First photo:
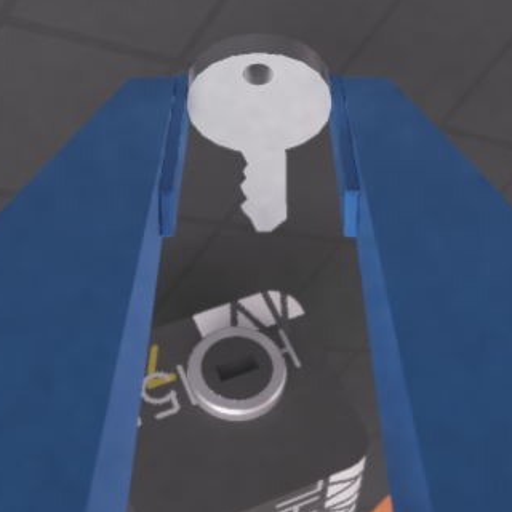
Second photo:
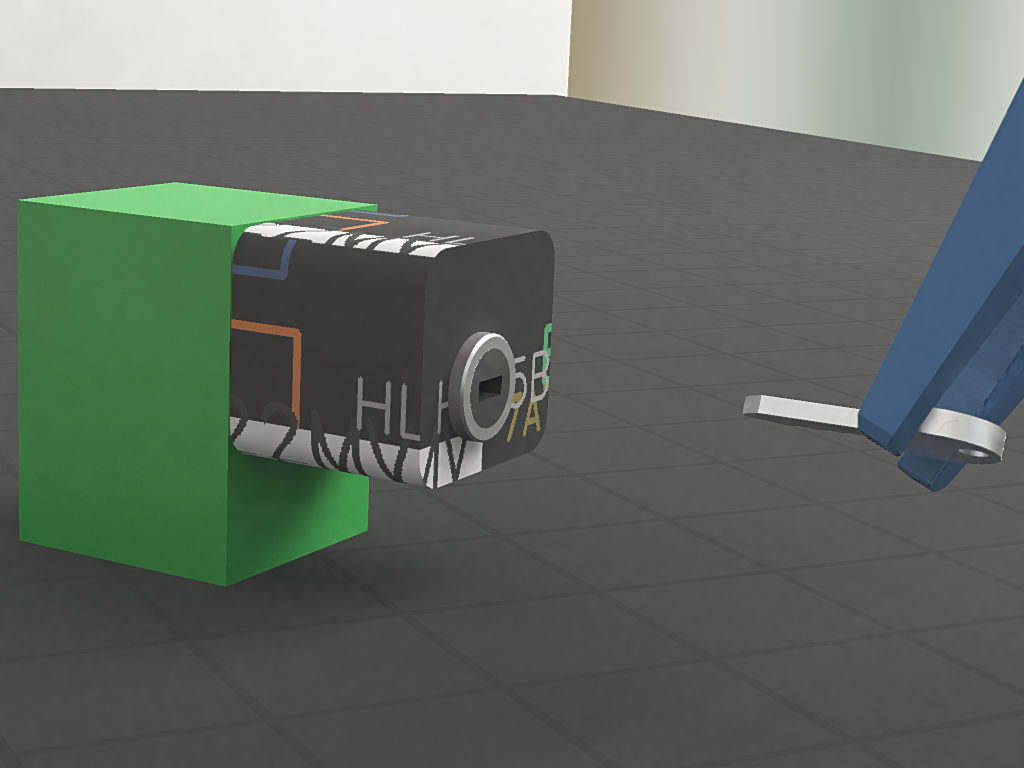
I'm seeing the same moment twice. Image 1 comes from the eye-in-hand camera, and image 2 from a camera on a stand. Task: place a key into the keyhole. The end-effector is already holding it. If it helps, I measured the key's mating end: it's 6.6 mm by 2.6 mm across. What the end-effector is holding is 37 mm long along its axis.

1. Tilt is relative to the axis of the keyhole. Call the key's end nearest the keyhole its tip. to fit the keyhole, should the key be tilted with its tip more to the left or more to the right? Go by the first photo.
left

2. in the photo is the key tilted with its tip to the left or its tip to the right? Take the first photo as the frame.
right

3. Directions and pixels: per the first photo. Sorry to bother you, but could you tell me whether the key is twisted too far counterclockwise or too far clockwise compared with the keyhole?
Clockwise

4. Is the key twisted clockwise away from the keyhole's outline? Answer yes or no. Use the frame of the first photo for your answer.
Yes

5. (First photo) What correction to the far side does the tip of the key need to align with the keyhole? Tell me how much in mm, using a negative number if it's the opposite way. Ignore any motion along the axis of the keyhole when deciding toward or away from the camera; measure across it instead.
+2.7

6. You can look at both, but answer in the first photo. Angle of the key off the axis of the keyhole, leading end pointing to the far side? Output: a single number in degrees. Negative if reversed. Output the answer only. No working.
+1
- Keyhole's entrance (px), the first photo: (237, 367)
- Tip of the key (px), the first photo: (263, 224)
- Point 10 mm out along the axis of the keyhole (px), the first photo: (239, 335)
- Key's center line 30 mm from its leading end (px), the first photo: (258, 83)
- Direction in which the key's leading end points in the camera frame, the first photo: [0.02, 0.74, 0.67]
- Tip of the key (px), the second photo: (745, 406)
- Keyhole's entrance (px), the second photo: (490, 388)
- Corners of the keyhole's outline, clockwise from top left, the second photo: (479, 382), (501, 375), (500, 394), (478, 402)
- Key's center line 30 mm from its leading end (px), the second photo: (950, 436)
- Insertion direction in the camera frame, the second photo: [-0.87, -0.13, 0.47]
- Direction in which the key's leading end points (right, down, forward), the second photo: [-0.91, -0.14, 0.40]
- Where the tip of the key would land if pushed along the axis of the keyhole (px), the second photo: (487, 367)
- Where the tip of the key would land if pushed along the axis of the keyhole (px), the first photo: (251, 382)
